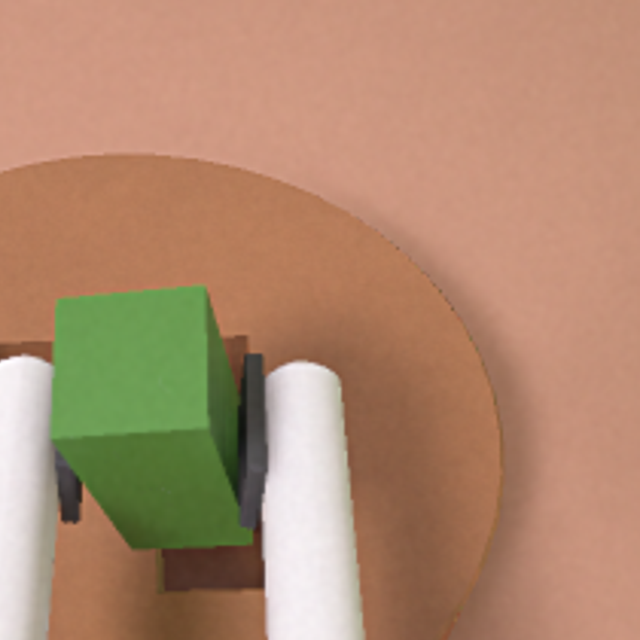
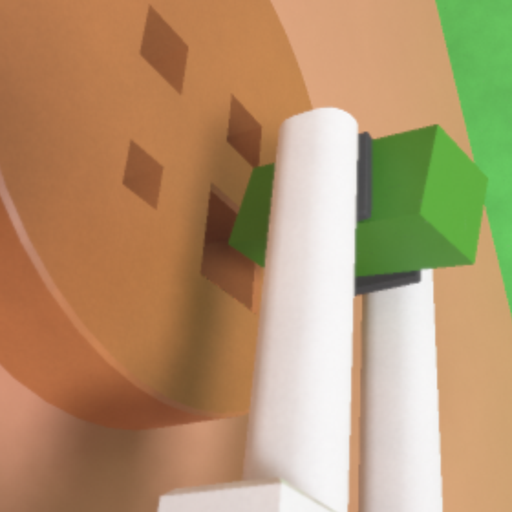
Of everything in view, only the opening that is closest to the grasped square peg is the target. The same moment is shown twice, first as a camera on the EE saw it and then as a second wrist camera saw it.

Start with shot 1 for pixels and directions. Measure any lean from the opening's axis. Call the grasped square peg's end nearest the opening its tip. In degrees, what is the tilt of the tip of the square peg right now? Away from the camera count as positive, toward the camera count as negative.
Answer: +13.9°
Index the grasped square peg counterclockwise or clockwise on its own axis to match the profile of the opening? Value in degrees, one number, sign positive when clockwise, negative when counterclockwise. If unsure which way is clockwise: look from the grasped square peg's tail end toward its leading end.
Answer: -3.6
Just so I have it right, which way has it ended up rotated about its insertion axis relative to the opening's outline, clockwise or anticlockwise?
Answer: Clockwise
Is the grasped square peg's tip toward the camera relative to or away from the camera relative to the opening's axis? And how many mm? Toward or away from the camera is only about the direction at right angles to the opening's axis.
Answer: Toward, 1.1 mm
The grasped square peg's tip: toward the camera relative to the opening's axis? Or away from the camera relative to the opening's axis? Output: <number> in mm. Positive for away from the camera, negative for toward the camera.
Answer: -1.1
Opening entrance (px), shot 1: (225, 528)
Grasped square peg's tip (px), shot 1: (191, 489)
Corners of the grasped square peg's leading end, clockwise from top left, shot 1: (132, 437), (249, 429), (253, 544), (131, 550)
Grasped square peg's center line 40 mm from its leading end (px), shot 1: (132, 367)
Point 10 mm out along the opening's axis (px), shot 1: (229, 491)
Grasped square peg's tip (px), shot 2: (269, 226)
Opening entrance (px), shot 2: (234, 249)
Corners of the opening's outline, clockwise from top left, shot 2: (213, 187), (261, 230), (255, 309), (203, 271)
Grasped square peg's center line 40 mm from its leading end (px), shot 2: (446, 196)
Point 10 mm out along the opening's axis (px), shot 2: (277, 239)
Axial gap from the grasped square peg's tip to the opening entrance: 11.5 mm
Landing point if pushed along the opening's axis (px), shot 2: (219, 238)
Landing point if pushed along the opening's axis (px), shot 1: (188, 531)
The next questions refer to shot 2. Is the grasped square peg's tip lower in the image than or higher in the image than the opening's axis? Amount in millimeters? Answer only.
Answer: Higher, 2.8 mm
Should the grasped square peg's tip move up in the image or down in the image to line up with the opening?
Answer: Down
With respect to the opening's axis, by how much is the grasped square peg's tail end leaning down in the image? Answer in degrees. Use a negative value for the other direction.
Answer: +3.5
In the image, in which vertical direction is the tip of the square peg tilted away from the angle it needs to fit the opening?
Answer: Up
